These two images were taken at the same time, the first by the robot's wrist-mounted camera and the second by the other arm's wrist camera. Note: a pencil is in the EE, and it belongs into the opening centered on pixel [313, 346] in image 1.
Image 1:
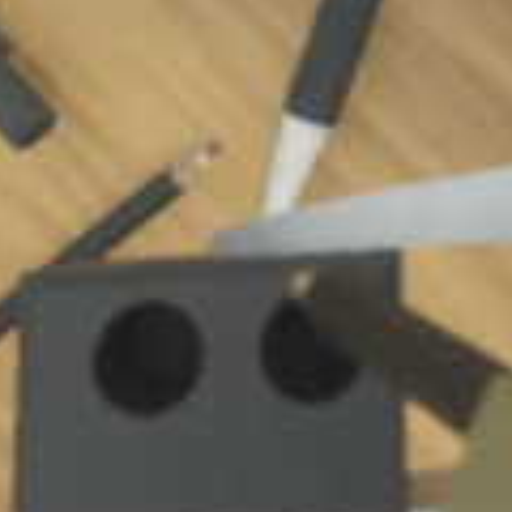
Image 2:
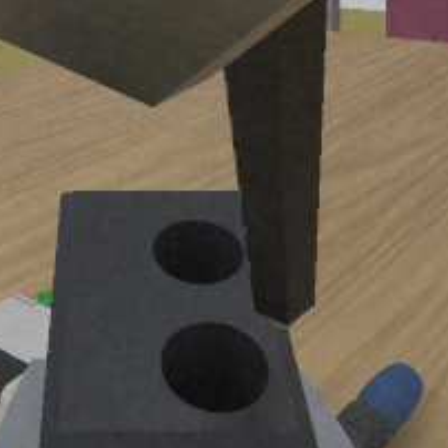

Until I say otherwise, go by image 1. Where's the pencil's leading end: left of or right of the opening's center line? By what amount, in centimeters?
0.26 cm left

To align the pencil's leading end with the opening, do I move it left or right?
Right

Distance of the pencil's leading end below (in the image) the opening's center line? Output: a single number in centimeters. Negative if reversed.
-0.84

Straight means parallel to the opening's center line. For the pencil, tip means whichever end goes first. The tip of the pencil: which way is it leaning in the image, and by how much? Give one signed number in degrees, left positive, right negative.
23°

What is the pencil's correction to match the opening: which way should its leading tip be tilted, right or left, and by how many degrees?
Right, 23 degrees

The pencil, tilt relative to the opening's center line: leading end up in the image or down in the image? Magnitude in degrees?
10° up

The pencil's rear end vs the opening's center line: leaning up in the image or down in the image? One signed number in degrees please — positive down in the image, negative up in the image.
10
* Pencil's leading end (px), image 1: (293, 276)
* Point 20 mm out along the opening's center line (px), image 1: (305, 362)
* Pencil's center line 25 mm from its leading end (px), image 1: (369, 326)
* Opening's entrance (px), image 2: (214, 364)
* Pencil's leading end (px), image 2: (283, 329)
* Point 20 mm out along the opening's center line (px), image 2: (226, 242)
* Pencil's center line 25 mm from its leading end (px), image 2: (279, 244)
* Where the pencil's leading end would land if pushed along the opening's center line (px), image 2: (280, 350)
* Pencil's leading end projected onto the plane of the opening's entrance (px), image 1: (295, 275)

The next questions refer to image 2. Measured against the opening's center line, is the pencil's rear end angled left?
Yes
